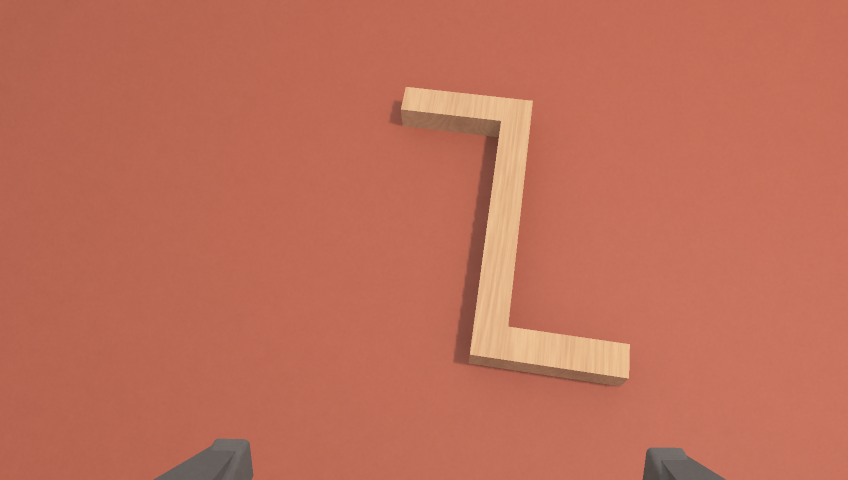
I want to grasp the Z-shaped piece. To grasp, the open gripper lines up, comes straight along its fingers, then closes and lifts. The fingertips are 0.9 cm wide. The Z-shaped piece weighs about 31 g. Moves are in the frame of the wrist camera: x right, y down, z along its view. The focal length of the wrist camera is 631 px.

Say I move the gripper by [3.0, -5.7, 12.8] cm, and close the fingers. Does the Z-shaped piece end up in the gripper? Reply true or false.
false

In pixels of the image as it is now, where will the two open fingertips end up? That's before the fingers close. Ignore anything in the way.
[394, 236] and [611, 238]

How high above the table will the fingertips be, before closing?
2.2 cm

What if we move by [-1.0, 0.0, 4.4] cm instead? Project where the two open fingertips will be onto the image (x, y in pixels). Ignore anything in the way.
[259, 411] and [565, 417]

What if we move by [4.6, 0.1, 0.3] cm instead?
[434, 458] and [822, 466]

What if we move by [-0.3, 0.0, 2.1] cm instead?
[262, 431] and [608, 438]

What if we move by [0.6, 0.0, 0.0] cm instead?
[275, 458] and [667, 466]

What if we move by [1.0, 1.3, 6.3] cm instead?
[327, 434] and [608, 439]

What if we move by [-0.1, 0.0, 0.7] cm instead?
[253, 449] and [629, 457]

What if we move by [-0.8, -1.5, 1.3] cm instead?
[234, 387] and [596, 394]
